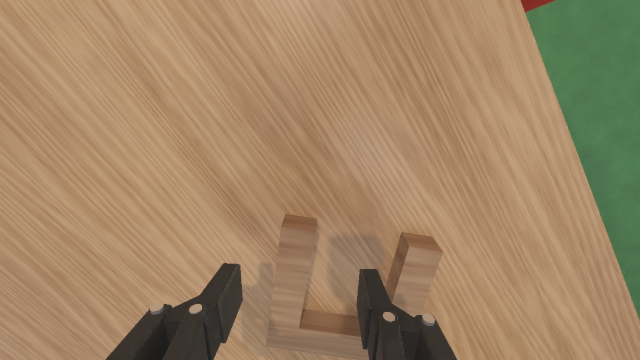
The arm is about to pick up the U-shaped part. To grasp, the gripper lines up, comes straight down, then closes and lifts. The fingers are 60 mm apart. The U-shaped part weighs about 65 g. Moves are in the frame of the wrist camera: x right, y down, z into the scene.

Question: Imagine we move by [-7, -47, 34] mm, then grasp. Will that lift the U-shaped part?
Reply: No.

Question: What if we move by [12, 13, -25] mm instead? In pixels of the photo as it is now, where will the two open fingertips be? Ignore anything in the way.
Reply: [253, 334] and [394, 340]

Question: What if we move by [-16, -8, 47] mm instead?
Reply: [238, 245] and [324, 248]

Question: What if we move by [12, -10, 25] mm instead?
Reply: [274, 250] and [372, 254]

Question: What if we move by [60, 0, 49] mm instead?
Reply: [348, 255] and [434, 258]

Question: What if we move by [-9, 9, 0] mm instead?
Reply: [225, 298] and [340, 303]

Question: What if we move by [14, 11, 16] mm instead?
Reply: [274, 290] and [378, 294]

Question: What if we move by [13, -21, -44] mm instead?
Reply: [243, 272] and [414, 279]

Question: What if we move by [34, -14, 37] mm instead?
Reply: [310, 240] and [402, 243]
